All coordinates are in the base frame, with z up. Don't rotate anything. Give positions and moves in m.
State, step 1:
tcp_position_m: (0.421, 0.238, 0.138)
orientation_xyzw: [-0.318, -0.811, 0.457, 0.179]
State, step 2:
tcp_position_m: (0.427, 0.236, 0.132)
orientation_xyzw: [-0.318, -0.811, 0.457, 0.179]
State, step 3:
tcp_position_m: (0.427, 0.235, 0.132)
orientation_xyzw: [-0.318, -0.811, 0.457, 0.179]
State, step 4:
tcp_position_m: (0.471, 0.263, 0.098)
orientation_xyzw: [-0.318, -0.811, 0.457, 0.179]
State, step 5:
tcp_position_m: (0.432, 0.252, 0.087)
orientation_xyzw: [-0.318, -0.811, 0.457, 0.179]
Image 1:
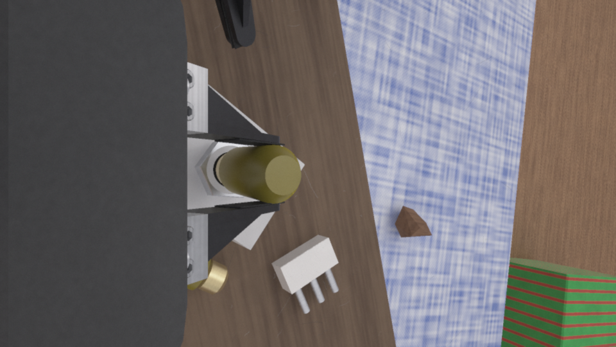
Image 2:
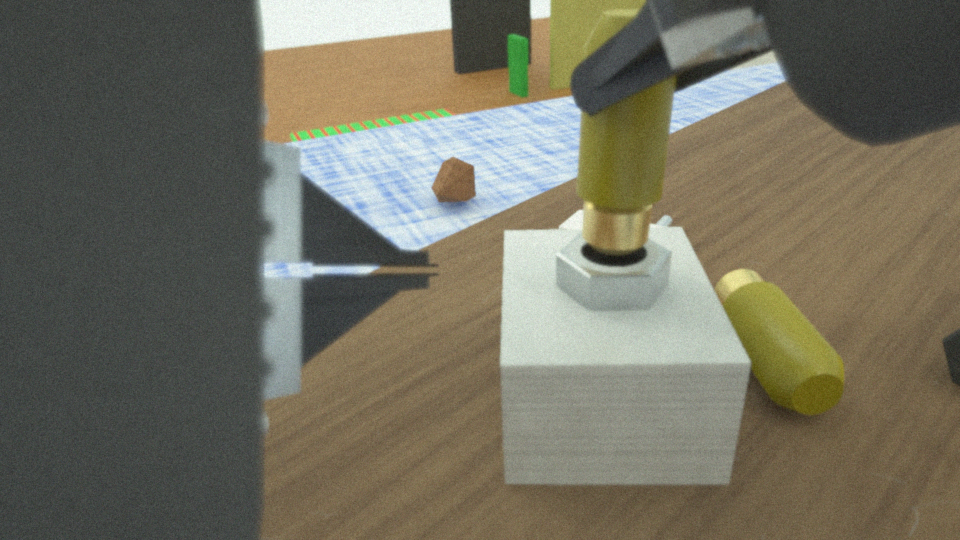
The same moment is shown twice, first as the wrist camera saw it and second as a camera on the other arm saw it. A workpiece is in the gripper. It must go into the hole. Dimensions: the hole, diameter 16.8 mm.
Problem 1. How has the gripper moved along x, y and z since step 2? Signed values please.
(0.005, 0.016, -0.045)
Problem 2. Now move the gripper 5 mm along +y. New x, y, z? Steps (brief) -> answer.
Now at (0.432, 0.252, 0.087)
Move by (0.000, 0.005, 0.000)
x: 0.432 + 0.000 = 0.432
y: 0.252 + 0.005 = 0.257
z: 0.087 + 0.000 = 0.087
=> (0.432, 0.257, 0.087)
